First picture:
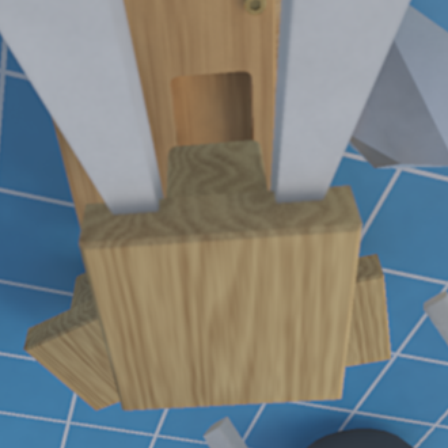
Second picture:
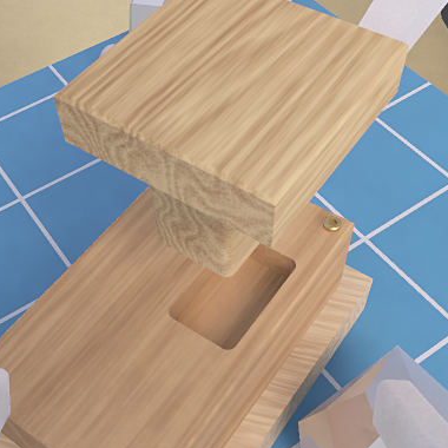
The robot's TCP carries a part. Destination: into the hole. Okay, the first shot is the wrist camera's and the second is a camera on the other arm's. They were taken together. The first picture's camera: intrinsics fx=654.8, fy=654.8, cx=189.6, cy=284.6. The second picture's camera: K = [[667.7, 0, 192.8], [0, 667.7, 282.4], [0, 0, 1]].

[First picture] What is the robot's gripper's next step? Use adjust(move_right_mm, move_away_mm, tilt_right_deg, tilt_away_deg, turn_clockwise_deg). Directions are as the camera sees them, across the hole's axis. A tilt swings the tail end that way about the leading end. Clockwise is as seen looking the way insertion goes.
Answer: adjust(0.2, -0.1, 0, 0, 0)
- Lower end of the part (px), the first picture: [218, 205]
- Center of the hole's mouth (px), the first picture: [214, 133]
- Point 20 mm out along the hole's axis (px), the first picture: [216, 170]
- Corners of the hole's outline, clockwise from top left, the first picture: [168, 77], [252, 70], [254, 183], [181, 188]
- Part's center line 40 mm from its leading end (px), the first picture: [224, 315]
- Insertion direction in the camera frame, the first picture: [0.00, -0.69, 0.73]
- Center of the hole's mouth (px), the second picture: [233, 287]
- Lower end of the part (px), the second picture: [233, 210]
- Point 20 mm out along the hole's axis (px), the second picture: [233, 248]
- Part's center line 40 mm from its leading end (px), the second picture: [233, 87]
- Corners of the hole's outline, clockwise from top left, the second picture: [236, 230], [299, 263], [230, 353], [164, 313]
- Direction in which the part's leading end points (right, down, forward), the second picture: [0.05, 0.56, 0.83]
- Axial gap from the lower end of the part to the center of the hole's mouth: 36.4 mm
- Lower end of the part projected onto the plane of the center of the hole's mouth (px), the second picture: [232, 287]
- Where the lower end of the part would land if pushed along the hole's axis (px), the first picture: [214, 133]
